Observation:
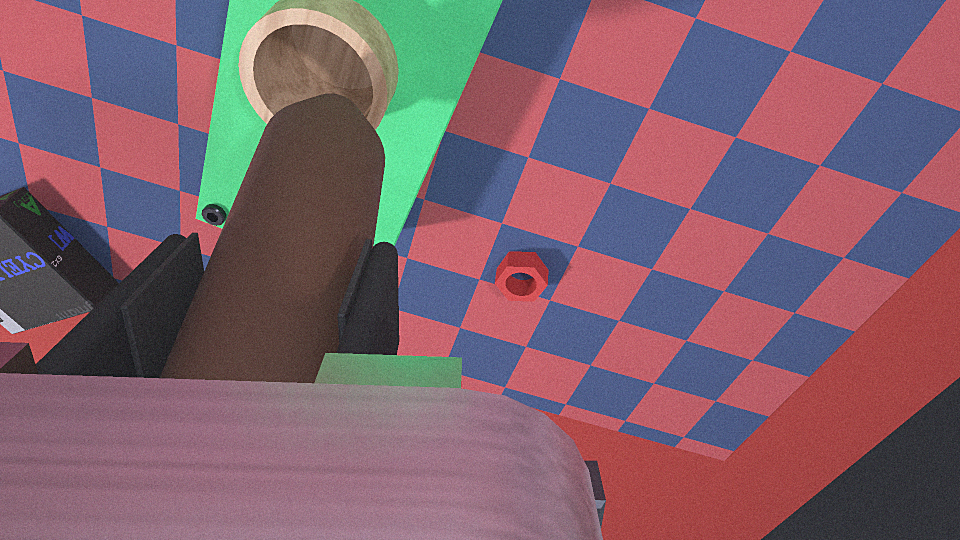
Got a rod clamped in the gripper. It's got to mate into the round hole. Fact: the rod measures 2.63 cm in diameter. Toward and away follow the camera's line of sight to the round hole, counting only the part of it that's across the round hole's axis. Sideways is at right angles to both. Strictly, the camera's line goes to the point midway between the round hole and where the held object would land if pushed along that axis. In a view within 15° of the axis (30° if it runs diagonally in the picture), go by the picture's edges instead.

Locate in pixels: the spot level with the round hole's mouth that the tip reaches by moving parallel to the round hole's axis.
(336, 114)
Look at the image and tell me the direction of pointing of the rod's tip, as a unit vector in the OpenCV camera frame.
[-0.03, -0.67, 0.75]
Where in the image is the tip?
(333, 119)
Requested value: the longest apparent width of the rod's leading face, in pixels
59 px
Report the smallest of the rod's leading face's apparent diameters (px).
49 px
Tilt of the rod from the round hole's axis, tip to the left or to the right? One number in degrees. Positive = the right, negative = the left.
-7.1
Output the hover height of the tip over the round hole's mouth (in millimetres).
2.4 mm
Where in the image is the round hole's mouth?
(313, 84)
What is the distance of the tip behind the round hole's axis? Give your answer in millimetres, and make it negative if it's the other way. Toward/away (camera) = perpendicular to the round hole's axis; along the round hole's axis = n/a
3.1
